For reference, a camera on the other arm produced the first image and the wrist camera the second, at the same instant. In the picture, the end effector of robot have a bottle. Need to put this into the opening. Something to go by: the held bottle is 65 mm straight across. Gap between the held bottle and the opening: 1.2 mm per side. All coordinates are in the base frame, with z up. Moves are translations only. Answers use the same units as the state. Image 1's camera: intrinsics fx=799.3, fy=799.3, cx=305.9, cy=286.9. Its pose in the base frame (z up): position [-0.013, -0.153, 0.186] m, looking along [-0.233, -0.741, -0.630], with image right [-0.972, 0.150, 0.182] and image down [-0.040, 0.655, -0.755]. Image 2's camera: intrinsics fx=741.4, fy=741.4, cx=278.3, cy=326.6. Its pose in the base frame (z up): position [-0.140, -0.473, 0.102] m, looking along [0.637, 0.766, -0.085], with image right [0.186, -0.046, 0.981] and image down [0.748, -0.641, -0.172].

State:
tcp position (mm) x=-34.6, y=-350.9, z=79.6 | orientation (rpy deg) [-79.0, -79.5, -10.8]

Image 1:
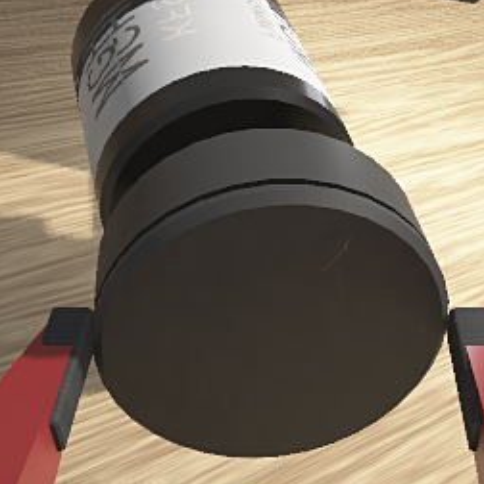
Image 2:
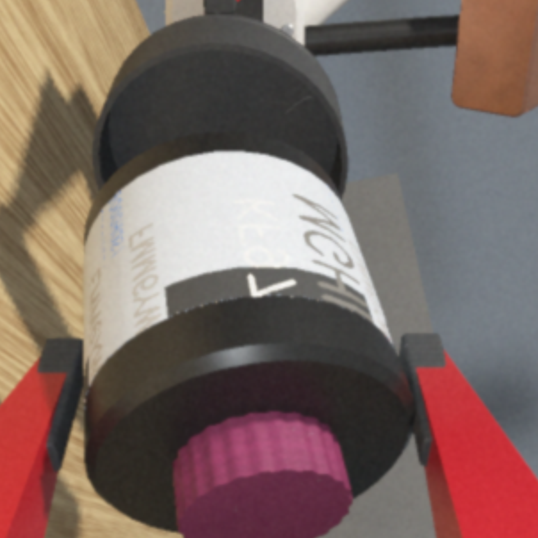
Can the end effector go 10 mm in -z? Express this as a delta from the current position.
x=0.0, y=0.0, z=-10.0
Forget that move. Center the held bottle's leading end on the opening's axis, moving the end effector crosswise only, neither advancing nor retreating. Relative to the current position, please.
x=-3.5, y=0.0, z=0.6
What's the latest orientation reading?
[-79.0, -79.5, -10.8]
